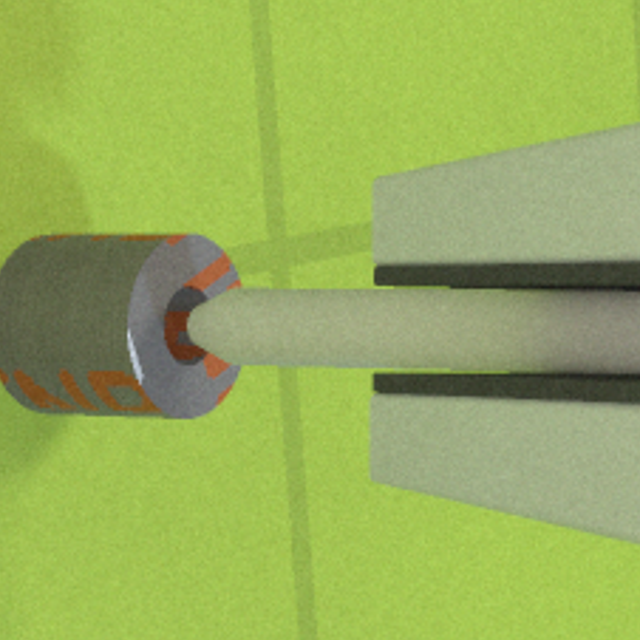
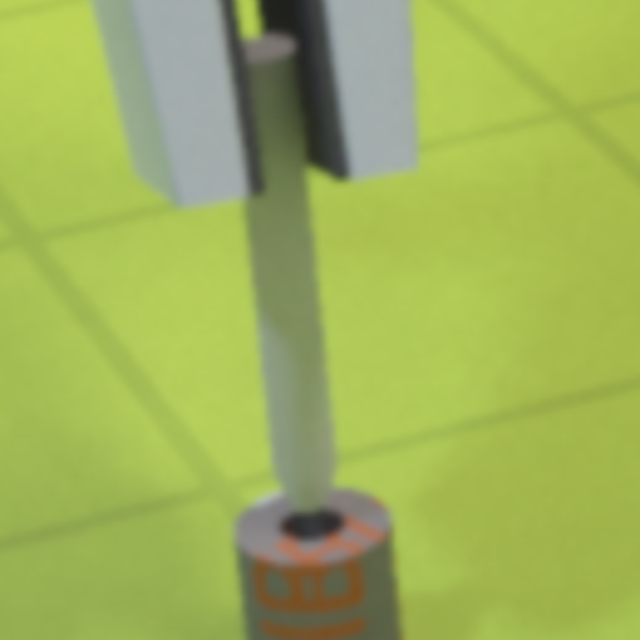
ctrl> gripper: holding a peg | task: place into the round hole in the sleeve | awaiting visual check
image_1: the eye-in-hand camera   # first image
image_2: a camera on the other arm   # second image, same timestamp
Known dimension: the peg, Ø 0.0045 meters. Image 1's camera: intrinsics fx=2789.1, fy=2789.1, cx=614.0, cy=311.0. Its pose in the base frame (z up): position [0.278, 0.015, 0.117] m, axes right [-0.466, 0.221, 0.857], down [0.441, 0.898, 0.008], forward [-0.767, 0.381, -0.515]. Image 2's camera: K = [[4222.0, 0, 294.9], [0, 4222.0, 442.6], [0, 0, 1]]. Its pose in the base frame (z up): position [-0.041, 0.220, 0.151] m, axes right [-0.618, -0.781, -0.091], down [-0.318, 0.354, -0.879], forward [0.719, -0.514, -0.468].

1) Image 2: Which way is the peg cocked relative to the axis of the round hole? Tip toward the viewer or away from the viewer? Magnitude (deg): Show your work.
Tip at x=309, y=503
30 mm back along its center line: x=265, y=98
If it were straight, that would be at x=267, y=101
The difference has a component of 2.8 px away from the viewer
At about 6.07 px/mm, that's 2.8 / 6.07 = 0.5 mm
Its back end leans asin(0.5 / 30) = 1° that way, so its tip points toward the viewer
So: Toward, 1°
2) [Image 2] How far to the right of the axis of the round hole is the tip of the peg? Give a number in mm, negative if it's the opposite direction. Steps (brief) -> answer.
Tip at x=309, y=503, round hole at x=312, y=524
Gap along the axis ≈ 1.3 mm
Pushed straight in, it lands at x=310, y=520
Its miss has a component of 1.1 px to the left
Scale that way ≈ 14.59 px/mm
Offset = 1.1 / 14.59 = 0.1 mm
So: -0.1
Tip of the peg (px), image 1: x=200, y=325
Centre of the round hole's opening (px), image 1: x=189, y=326
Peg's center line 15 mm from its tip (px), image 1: x=408, y=329
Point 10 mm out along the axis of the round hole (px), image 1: x=325, y=327
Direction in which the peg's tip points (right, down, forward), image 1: [-0.85, -0.01, 0.53]
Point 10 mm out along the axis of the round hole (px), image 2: x=299, y=395
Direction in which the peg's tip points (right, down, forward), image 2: [0.10, 0.89, 0.45]
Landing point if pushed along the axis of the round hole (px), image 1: x=182, y=325
